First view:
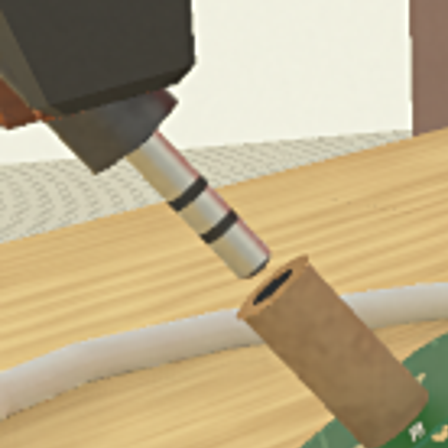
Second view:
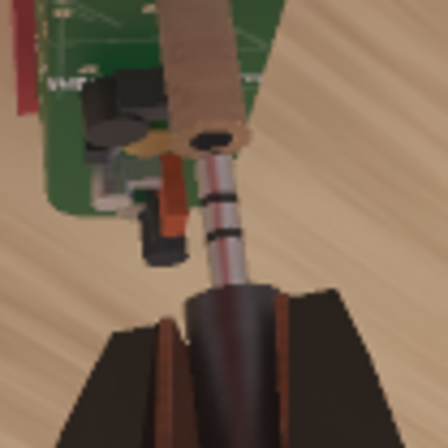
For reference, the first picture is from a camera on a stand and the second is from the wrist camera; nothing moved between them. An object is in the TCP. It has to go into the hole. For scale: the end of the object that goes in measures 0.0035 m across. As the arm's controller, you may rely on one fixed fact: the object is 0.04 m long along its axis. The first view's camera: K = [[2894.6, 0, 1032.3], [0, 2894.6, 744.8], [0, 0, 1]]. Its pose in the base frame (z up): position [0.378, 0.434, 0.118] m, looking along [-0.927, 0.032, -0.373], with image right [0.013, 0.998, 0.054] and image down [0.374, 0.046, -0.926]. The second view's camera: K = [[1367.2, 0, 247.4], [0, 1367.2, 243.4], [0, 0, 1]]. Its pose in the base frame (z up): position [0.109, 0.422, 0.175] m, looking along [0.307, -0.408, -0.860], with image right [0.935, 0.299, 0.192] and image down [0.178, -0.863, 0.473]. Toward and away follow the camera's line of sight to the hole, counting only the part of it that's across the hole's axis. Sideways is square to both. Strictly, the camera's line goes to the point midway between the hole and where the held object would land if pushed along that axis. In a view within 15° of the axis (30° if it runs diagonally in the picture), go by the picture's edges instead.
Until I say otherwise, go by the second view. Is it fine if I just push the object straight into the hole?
Yes. It's lined up and straight, so slide it straight in.
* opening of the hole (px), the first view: (272, 287)
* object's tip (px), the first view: (259, 268)
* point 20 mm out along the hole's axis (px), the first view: (95, 97)
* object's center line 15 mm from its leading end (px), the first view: (126, 127)
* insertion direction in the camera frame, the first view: [0.57, 0.67, 0.48]
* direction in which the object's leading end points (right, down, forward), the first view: [0.57, 0.67, 0.47]
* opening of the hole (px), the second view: (211, 140)
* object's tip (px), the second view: (213, 157)
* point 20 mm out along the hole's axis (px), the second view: (240, 346)
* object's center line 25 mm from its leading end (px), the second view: (248, 421)
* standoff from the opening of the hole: 1.8 mm
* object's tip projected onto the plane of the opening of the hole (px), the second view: (210, 139)
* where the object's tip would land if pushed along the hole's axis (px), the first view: (274, 285)
